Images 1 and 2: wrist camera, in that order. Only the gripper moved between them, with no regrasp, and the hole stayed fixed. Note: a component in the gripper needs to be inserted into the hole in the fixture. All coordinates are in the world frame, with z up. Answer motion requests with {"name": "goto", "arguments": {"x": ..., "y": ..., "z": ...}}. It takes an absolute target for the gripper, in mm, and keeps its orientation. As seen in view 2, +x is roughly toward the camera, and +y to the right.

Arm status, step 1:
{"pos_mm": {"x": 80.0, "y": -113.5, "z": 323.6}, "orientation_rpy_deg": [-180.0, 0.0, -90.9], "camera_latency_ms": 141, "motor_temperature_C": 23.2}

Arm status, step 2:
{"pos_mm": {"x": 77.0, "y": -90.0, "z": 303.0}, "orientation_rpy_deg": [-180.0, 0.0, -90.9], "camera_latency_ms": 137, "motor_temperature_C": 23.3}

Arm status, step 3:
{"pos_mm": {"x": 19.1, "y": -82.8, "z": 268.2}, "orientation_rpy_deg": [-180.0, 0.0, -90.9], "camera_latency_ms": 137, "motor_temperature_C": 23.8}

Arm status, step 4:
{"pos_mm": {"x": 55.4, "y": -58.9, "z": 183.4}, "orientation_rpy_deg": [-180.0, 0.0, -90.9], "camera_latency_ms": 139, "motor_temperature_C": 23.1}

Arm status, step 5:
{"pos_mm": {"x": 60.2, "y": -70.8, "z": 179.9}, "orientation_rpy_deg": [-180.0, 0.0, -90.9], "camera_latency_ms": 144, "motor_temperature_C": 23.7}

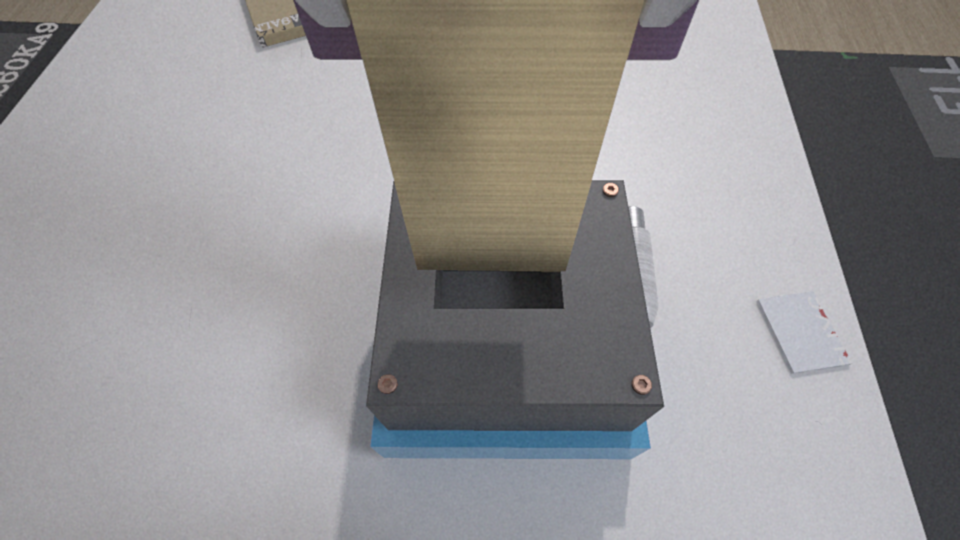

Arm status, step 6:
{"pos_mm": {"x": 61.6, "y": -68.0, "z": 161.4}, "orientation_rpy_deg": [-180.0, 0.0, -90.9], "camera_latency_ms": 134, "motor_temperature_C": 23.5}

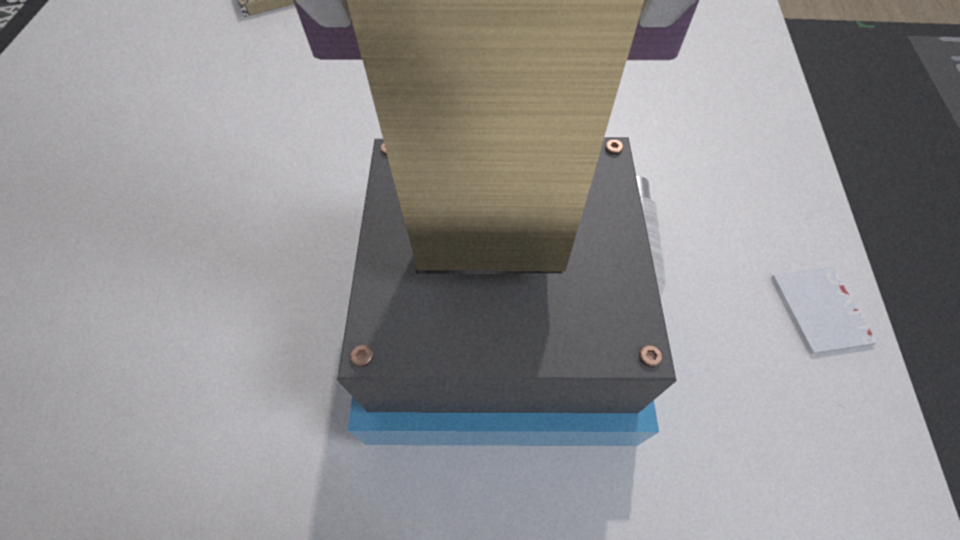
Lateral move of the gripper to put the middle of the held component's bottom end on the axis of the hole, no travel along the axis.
{"name": "goto", "arguments": {"x": 54.7, "y": -68.6, "z": 161.4}}
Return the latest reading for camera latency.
134 ms
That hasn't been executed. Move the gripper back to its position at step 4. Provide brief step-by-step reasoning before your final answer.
Now at {"x": 61.6, "y": -68.0, "z": 161.4}
Move by {"x": -6.2, "y": 9.1, "z": 22.0}
x: 61.6 - 6.2 = 55.4
y: -68.0 + 9.1 = -58.9
z: 161.4 + 22.0 = 183.4
Answer: {"name": "goto", "arguments": {"x": 55.4, "y": -58.9, "z": 183.4}}
